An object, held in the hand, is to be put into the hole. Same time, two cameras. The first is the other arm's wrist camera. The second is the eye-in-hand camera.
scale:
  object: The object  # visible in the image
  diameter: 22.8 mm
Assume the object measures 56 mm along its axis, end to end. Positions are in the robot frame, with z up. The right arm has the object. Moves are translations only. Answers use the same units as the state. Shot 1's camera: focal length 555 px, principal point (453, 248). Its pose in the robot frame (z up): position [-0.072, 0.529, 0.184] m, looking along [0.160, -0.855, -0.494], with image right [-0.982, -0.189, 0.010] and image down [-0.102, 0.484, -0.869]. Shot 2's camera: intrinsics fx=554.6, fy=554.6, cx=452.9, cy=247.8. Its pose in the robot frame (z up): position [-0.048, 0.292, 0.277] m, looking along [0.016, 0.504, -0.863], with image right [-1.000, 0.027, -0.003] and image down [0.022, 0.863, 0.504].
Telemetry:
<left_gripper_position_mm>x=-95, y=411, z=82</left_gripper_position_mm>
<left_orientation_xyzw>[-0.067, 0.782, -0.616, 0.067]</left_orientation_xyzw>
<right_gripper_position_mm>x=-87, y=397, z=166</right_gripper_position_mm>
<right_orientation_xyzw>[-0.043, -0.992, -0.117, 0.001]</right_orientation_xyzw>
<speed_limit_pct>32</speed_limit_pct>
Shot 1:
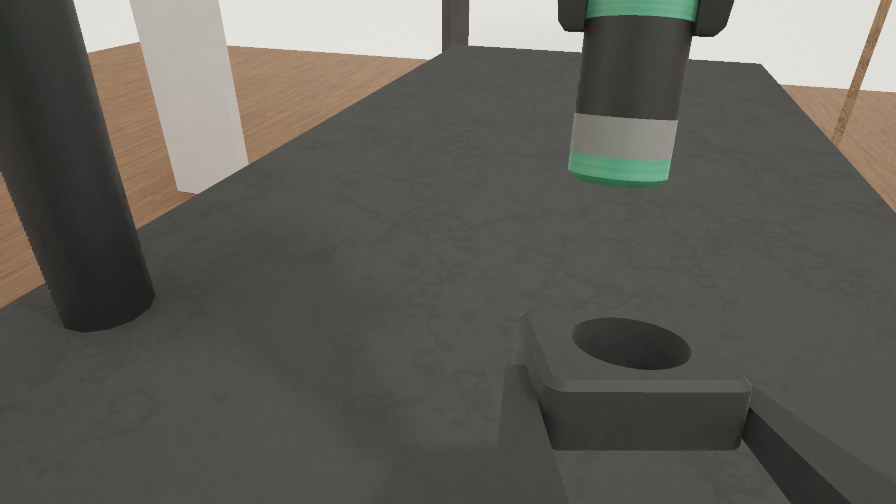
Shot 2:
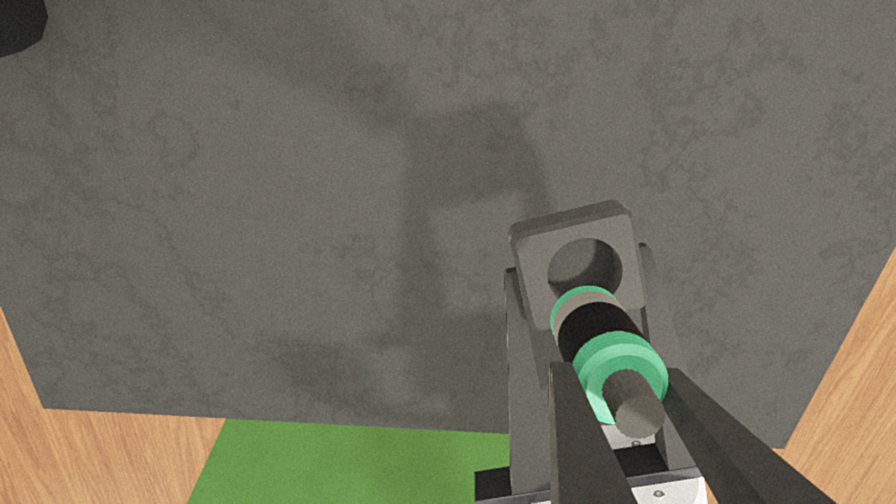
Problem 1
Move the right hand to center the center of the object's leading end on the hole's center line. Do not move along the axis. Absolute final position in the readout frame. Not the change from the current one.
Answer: x=-95, y=397, z=166
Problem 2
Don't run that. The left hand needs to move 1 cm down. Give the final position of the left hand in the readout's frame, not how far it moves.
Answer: x=-95, y=411, z=72
